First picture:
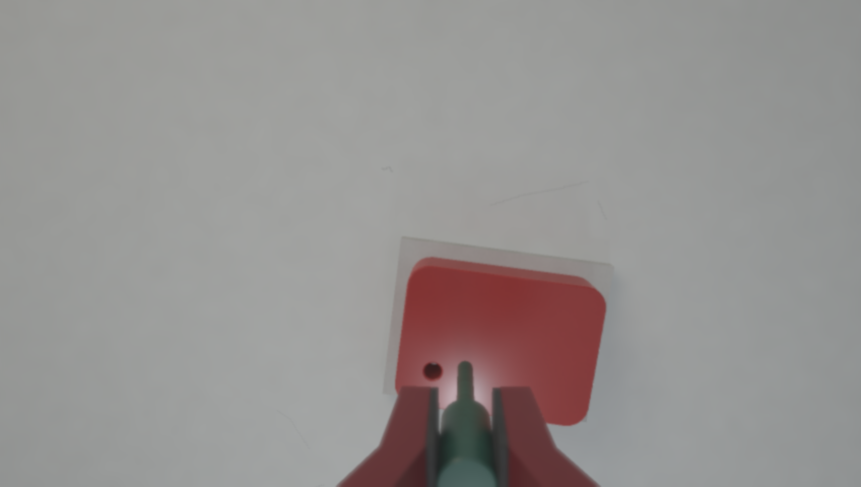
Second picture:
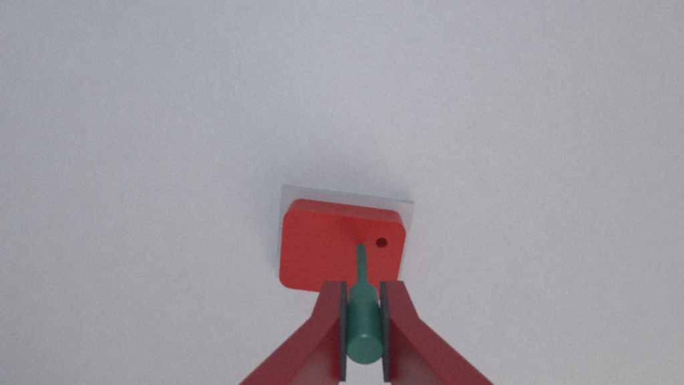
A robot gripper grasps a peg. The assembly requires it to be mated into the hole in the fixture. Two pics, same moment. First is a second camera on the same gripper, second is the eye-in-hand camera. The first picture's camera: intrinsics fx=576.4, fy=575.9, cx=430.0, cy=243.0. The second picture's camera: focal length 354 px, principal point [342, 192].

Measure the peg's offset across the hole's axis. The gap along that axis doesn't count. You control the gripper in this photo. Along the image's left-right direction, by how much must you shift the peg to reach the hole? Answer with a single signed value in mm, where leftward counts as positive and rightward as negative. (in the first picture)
+10.0 mm

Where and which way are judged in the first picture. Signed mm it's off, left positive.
-10.0 mm

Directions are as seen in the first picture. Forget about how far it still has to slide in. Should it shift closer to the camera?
No

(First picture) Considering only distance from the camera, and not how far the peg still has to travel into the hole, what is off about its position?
It is too close to the camera
